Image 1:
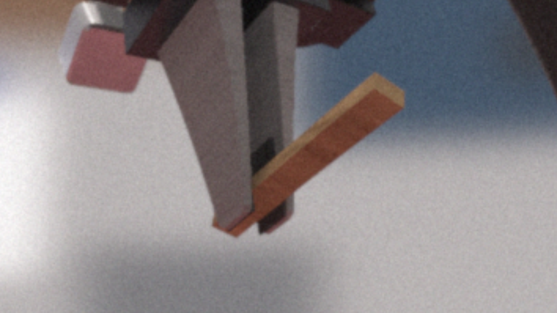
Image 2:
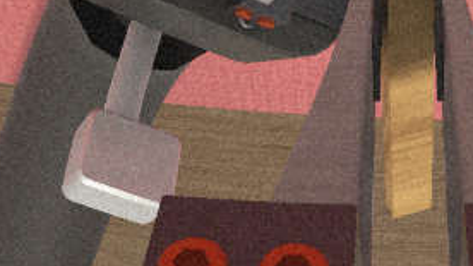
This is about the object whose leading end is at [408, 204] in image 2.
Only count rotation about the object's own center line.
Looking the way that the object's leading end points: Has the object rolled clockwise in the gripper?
No
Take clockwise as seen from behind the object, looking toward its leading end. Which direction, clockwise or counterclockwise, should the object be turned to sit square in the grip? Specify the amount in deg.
20 deg clockwise
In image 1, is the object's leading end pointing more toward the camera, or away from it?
Toward
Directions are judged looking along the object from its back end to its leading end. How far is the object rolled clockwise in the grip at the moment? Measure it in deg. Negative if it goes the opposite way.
-20
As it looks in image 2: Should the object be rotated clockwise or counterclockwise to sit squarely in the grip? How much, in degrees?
20 deg clockwise
